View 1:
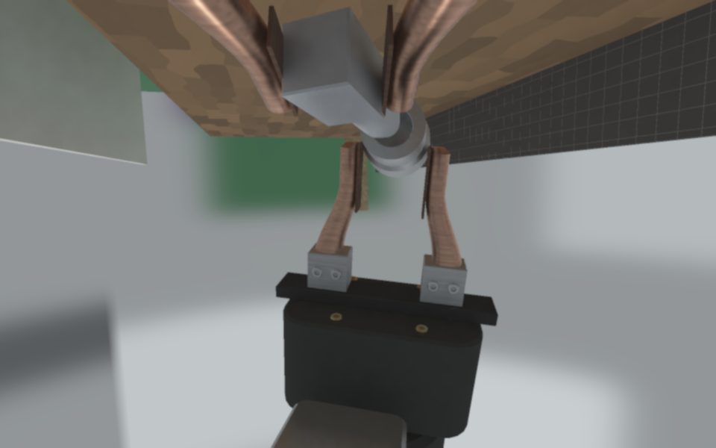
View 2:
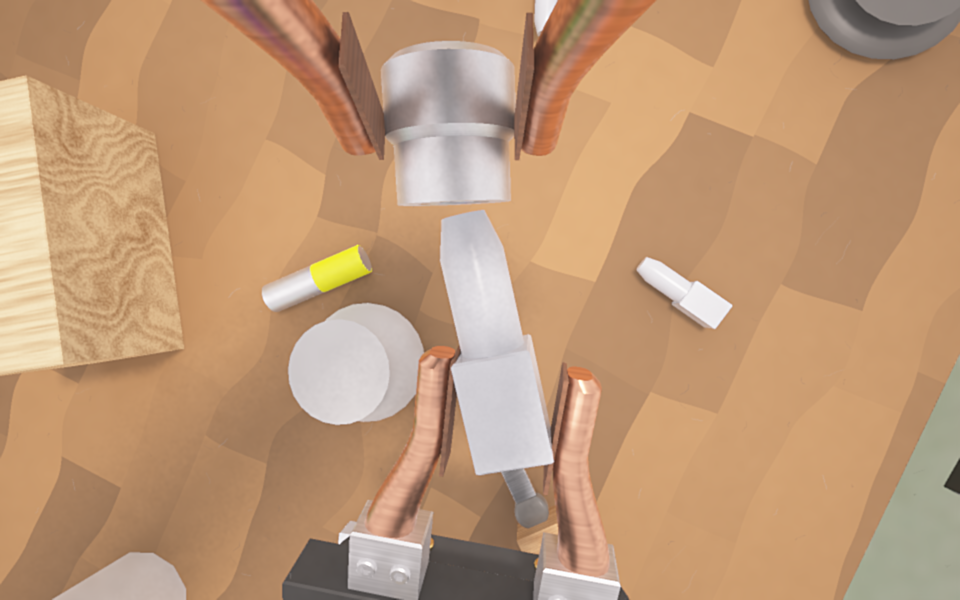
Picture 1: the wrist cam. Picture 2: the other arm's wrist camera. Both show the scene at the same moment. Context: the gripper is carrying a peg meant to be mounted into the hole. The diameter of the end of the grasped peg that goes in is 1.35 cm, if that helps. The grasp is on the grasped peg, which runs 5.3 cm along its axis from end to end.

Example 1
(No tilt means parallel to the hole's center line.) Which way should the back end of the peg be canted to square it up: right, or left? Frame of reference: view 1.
It should be canted right.

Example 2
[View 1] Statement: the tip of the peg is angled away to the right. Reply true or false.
true

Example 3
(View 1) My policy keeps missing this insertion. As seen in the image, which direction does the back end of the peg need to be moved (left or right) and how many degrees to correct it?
Right, 11 degrees

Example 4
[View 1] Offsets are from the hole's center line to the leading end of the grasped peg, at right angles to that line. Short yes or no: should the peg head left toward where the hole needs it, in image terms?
No

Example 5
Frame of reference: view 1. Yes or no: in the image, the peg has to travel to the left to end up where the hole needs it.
No
